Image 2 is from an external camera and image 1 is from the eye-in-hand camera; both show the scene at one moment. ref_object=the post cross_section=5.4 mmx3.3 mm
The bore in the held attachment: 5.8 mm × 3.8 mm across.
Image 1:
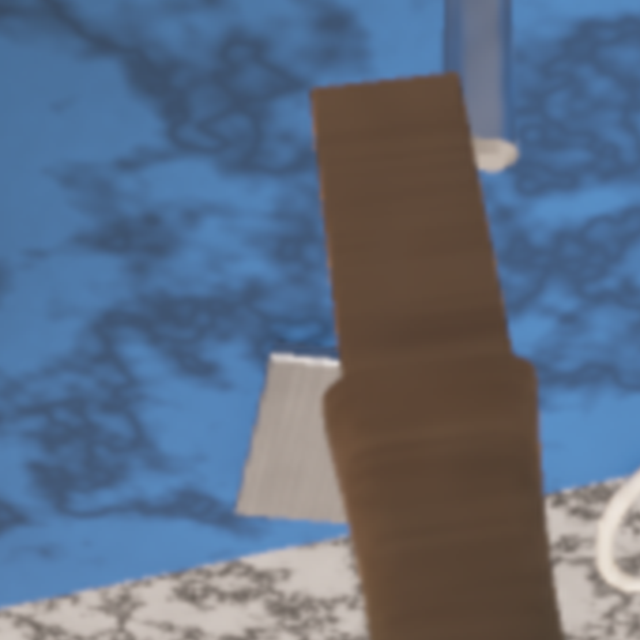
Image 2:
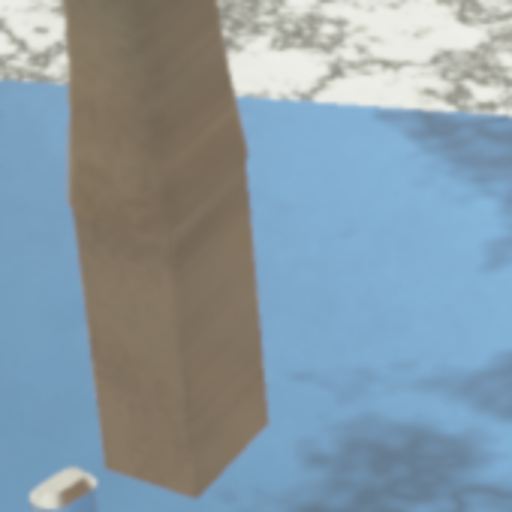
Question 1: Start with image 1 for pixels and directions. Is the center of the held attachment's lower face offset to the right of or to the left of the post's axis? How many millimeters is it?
Left, 7 mm
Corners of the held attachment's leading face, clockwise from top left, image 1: (307, 84), (459, 67), (462, 149), (317, 166)
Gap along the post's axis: 1 mm
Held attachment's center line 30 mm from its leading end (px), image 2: (151, 100)
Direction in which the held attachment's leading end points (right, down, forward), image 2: [0.00, 0.77, 0.63]
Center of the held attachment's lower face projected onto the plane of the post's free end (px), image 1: (387, 101)
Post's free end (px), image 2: (62, 480)
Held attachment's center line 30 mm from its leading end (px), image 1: (444, 494)
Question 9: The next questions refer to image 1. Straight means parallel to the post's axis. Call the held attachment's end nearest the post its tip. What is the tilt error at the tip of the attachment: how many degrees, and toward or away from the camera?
2° away from the camera
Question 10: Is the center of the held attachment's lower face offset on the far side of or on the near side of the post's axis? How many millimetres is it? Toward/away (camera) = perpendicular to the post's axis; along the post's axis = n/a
Near side, 6 mm
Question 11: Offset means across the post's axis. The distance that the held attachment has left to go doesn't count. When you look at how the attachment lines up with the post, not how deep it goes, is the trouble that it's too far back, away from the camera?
No
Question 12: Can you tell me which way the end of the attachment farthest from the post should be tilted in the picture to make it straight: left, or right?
Left
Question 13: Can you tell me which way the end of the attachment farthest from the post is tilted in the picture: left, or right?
Right
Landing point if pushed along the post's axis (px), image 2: (188, 464)
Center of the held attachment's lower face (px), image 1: (387, 117)
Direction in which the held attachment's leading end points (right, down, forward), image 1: [-0.16, -0.72, 0.68]
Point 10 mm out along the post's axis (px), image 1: (481, 274)
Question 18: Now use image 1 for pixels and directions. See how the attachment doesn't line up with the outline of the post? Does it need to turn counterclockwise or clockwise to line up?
clockwise
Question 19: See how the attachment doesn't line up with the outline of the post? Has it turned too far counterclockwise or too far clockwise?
counterclockwise
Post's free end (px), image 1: (480, 161)
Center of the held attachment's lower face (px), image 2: (187, 446)
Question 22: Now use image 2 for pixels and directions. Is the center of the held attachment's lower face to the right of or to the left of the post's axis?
Right
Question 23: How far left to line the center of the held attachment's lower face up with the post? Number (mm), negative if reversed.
9
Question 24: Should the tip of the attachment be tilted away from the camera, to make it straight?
No
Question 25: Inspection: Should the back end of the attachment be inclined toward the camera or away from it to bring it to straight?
The back end should be inclined 7° away from the camera.
